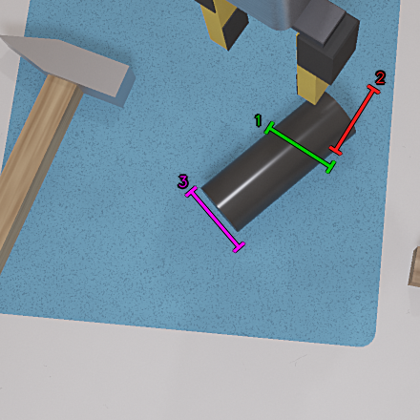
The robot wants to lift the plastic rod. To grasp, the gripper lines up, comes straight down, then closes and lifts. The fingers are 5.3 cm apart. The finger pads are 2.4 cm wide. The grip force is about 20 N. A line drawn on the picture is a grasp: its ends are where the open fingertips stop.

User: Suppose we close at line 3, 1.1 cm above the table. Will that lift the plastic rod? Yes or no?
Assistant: Yes
